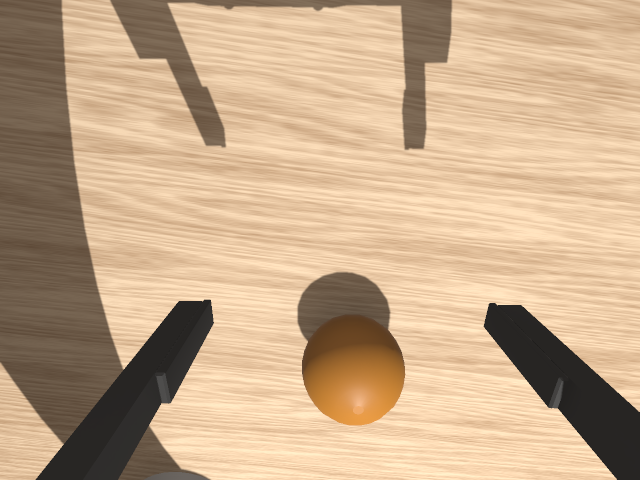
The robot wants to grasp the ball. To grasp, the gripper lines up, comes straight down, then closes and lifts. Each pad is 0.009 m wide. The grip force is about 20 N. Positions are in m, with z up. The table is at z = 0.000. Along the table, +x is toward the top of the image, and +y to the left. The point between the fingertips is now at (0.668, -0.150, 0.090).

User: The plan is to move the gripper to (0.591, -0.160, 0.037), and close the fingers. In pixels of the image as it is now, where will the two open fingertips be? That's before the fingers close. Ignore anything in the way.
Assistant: (276, 373) and (431, 375)

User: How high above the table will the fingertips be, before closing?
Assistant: 0.037 m

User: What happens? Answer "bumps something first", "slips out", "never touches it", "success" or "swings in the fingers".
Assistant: success
